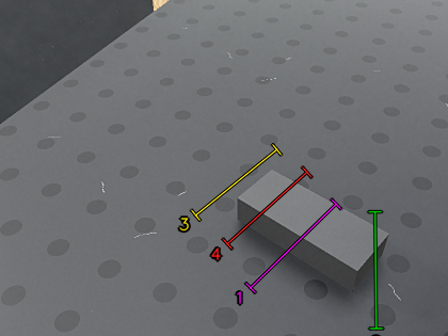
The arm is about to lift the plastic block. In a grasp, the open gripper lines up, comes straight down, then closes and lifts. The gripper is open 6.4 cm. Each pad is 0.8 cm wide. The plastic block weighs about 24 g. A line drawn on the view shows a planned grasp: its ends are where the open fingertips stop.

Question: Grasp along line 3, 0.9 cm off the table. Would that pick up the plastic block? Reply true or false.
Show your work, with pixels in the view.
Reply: Open fingertips: (195, 215) and (276, 149)
Way in: clear.
Between the pads: nothing. They close 0.8 cm to the side of it.
Answer: false
